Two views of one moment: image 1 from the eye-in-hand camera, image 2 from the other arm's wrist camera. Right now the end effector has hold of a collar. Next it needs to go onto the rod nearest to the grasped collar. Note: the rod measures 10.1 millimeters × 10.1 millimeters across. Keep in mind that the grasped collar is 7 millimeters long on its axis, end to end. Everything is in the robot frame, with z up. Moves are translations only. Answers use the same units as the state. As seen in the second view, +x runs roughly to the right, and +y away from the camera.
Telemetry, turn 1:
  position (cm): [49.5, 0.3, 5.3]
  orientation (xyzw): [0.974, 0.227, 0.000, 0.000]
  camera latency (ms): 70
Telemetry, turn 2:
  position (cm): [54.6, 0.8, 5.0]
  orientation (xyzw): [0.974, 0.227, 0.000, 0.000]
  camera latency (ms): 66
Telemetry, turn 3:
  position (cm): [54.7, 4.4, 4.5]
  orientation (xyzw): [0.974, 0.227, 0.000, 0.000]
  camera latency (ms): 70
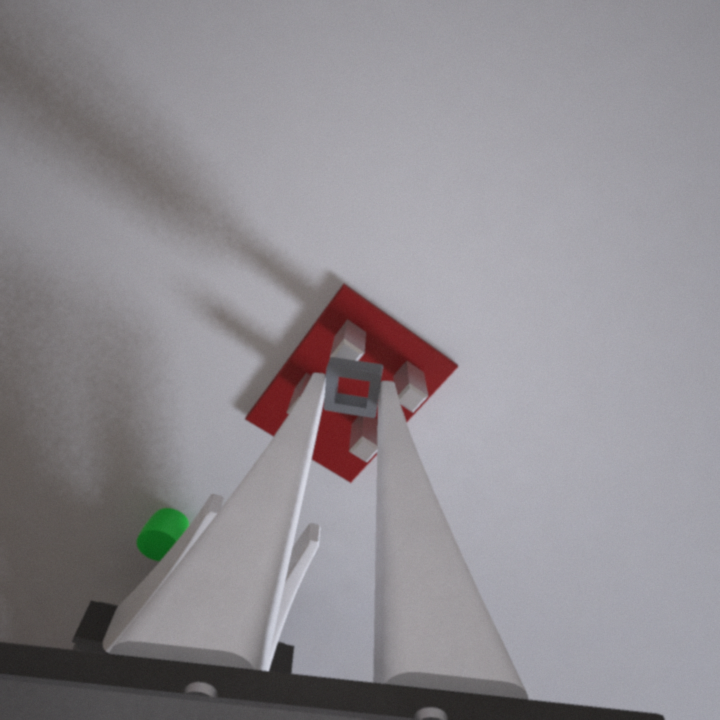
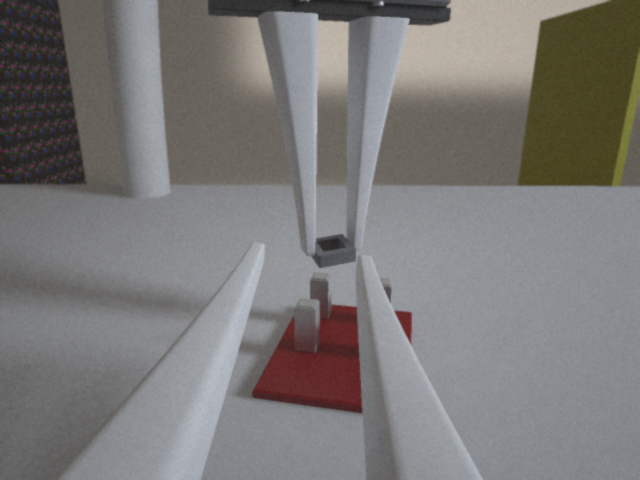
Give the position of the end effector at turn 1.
[49.5, 0.3, 5.3]
